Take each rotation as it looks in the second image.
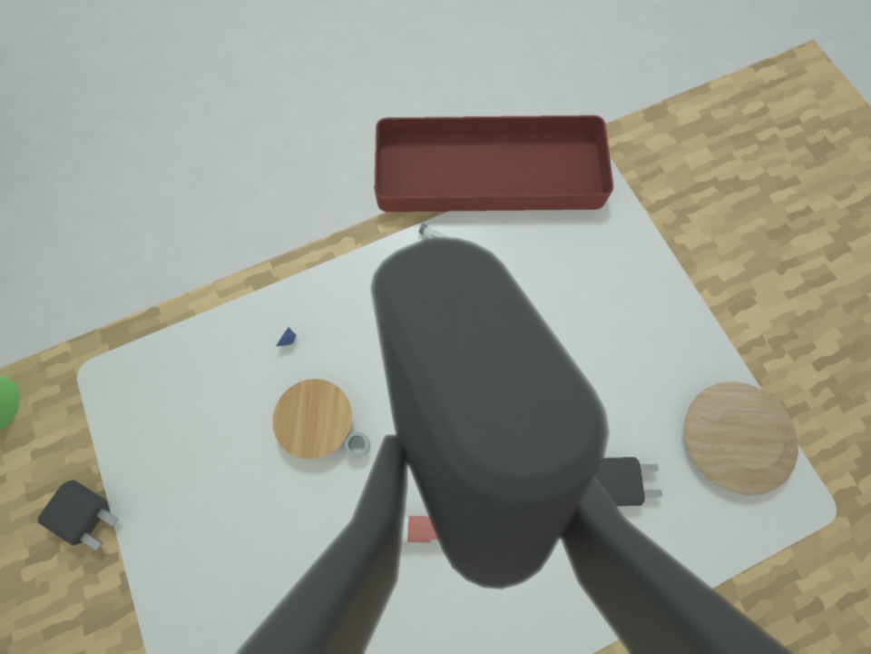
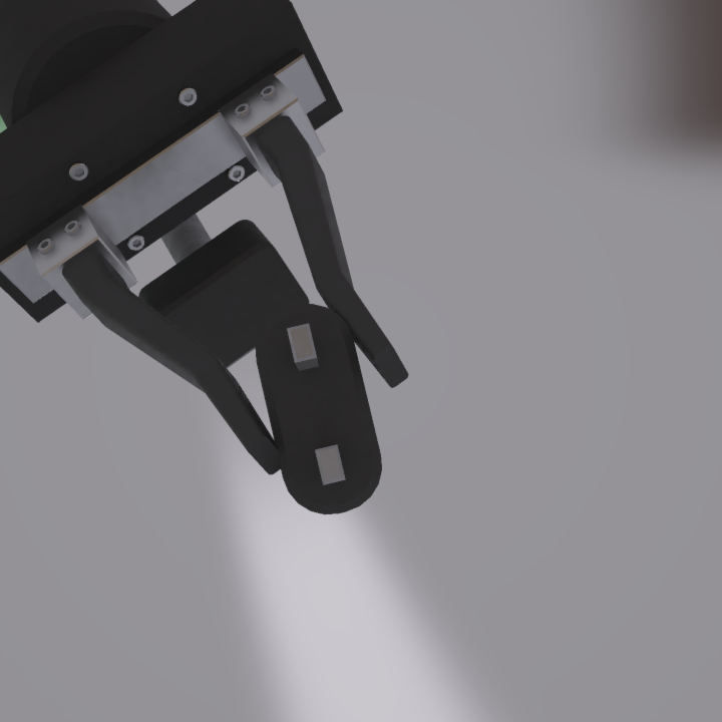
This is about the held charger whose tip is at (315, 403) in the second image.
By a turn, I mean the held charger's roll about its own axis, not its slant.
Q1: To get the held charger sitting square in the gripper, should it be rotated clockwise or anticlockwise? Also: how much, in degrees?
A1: Anticlockwise, 22.3 degrees
